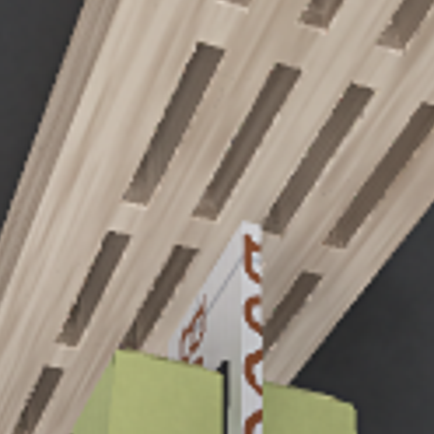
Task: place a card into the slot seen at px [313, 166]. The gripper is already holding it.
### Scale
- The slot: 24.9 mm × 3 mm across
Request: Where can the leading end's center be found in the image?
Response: (211, 285)

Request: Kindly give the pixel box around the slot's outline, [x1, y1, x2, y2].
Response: [257, 84, 376, 237]

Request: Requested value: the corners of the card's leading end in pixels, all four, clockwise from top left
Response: (242, 219), (260, 224), (184, 343), (168, 339)

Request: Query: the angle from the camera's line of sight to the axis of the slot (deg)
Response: 47.0°

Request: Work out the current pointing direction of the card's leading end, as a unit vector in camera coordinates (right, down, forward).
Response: [0.02, -0.77, 0.63]

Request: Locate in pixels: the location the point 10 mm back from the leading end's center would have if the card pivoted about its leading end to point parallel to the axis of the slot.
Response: (215, 357)

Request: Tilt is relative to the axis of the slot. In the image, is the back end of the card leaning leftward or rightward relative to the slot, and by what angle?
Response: Leftward, 3.6°

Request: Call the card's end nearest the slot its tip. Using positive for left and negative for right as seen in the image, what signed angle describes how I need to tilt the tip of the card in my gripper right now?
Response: 3.6°

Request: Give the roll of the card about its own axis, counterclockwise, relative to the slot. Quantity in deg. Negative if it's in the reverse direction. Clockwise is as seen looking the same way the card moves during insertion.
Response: 0.0

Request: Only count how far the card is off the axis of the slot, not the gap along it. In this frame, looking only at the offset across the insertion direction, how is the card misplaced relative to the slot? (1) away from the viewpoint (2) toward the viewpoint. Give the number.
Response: 1

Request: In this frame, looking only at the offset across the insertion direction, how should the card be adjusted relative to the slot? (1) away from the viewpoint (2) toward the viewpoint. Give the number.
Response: 2

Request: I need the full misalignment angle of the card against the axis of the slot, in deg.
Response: 3.9°
